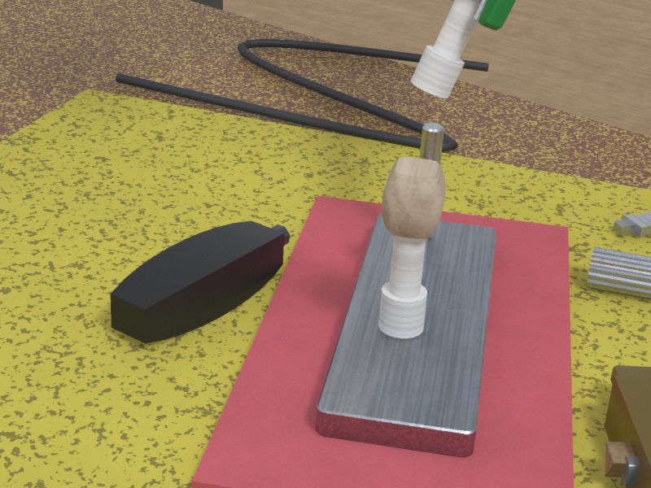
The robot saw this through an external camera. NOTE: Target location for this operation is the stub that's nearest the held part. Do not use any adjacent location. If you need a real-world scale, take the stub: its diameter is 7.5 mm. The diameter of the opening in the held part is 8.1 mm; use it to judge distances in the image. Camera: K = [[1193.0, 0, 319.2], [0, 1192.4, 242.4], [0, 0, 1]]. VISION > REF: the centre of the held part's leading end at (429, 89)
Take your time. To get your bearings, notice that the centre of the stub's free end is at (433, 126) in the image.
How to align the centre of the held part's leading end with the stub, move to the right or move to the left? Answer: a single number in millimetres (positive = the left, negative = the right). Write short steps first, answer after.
Leading end at (429, 89), stub at (433, 126)
Gap along the axis ≈ 13.3 mm
Pushed straight on, it lands at (425, 126)
Its miss has a component of 8.1 px to the left
Scale that way ≈ 2.94 px/mm
Offset = 8.1 / 2.94 = 2.8 mm
=> -2.8
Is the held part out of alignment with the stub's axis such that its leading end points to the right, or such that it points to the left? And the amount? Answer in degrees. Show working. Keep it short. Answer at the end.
Leading end at (429, 89)
30 mm back along its center line: (467, 7)
If it were straight, that would be at (438, 2)
The difference has a component of 30.0 px to the right
At about 3.08 px/mm, that's 30.0 / 3.08 = 9.7 mm
Its upper end leans asin(9.7 / 30) = 19° that way, so its leading end points to the left
=> 19° left
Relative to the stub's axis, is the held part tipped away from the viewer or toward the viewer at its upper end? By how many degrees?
8° away
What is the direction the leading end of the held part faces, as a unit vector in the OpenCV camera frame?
[-0.39, 0.86, 0.33]
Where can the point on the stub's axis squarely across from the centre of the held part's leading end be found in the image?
(437, 89)
